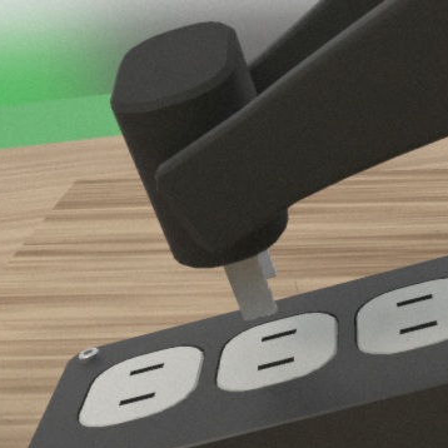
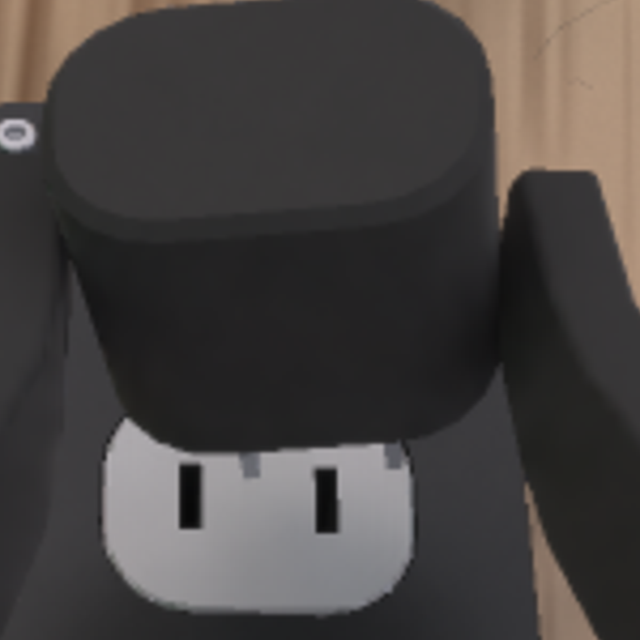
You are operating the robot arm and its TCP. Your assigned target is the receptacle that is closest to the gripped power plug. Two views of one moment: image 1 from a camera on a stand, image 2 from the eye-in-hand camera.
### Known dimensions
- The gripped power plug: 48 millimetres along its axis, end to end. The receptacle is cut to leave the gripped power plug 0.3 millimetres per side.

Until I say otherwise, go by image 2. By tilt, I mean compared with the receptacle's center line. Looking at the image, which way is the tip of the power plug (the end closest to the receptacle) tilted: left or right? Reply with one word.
right

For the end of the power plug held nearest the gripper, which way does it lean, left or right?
left

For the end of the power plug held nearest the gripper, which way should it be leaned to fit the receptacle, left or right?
right

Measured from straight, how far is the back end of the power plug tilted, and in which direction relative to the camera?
1.7°, toward the camera

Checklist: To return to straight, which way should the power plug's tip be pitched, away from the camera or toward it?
The tip should be pitched 1.7° toward the camera.

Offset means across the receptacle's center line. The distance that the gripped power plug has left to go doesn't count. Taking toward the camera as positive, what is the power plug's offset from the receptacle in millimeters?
-1.6 mm

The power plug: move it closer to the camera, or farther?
Closer

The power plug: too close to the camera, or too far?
Too far

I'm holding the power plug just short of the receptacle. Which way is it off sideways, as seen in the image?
Right.

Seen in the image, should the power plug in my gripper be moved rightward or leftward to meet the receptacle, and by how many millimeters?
Leftward, 4.9 mm
